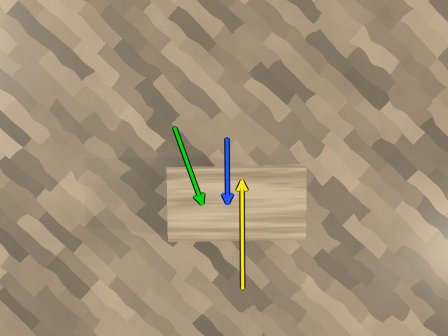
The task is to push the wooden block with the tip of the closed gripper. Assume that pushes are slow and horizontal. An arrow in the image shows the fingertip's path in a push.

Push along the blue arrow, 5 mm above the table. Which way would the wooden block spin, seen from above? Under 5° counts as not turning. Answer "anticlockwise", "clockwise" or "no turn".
no turn
